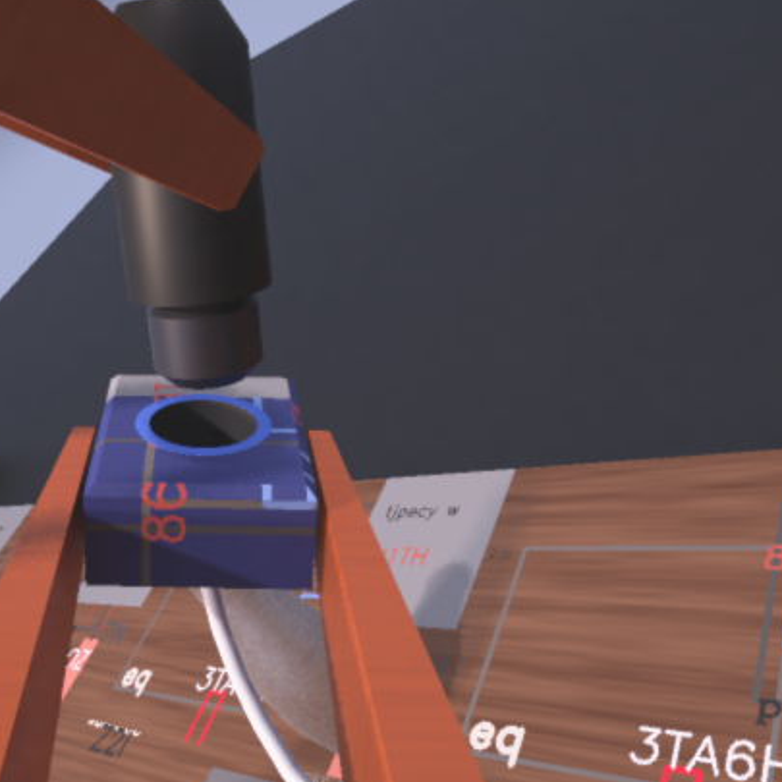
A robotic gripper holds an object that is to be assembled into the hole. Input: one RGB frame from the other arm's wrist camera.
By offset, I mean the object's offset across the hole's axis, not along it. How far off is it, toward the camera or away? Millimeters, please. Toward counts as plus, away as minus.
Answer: +2.5 mm
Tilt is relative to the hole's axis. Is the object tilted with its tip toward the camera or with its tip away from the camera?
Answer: It's tilted 5° with its tip toward the camera.
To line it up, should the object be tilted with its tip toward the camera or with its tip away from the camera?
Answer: Tilt it 5° with its tip away from the camera.
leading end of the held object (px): [210, 376]
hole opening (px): [203, 422]
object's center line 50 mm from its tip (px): [171, 41]
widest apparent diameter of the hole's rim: 108 px
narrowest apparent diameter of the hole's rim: 48 px
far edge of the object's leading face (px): [211, 365]
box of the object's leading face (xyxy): [172, 364, 248, 389]
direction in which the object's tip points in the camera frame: [0.11, 0.97, 0.22]
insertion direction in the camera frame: [-0.02, 0.95, 0.31]
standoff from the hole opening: 9.1 mm
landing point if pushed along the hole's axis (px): [209, 430]
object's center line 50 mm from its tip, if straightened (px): [217, 39]
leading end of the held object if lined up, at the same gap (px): [204, 370]
